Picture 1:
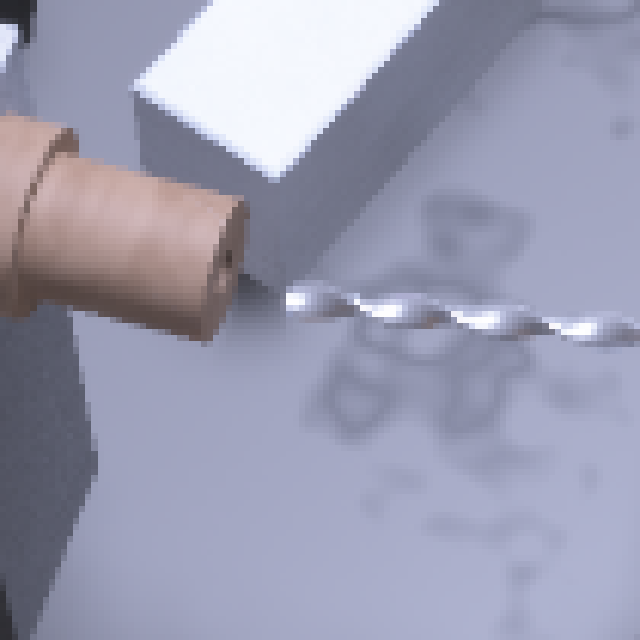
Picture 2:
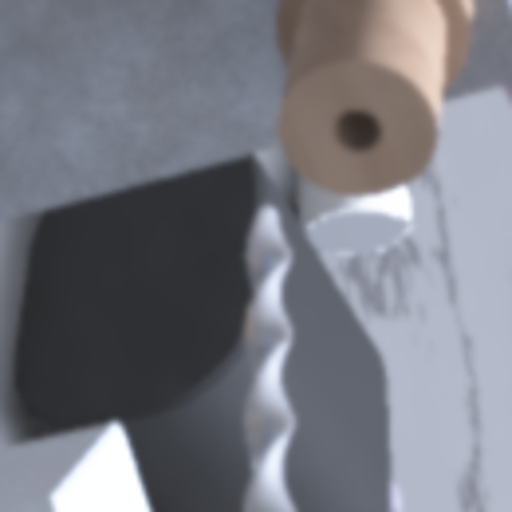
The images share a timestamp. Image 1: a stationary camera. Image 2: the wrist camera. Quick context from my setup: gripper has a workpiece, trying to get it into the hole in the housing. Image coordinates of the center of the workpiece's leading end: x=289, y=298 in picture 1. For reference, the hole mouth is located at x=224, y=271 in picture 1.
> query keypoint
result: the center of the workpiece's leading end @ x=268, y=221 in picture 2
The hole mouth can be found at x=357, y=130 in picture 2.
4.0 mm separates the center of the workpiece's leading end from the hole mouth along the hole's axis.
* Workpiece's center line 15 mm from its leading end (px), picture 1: x=471, y=317
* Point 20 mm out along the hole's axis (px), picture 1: x=468, y=335
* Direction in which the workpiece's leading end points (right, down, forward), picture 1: [-0.99, -0.10, 0.10]
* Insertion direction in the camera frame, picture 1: [-0.96, -0.25, 0.10]
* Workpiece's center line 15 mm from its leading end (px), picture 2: x=269, y=370
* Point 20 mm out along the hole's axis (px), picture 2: x=332, y=299
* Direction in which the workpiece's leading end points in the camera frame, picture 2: [0.01, -0.54, 0.84]
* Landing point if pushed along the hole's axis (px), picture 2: x=275, y=190
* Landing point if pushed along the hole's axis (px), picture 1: x=241, y=286
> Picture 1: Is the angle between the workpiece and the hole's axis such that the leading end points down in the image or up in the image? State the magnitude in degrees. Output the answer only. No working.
9° down
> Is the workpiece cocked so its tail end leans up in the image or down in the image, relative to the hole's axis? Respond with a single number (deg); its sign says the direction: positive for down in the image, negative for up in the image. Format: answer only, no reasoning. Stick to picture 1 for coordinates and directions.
-9
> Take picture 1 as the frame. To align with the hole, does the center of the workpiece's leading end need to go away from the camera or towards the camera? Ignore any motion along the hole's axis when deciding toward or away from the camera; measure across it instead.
Towards
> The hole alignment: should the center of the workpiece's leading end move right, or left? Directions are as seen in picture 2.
Right
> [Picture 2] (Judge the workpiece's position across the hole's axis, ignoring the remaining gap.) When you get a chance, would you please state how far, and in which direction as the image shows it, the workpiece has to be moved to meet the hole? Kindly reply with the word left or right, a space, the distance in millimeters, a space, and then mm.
right 5.2 mm
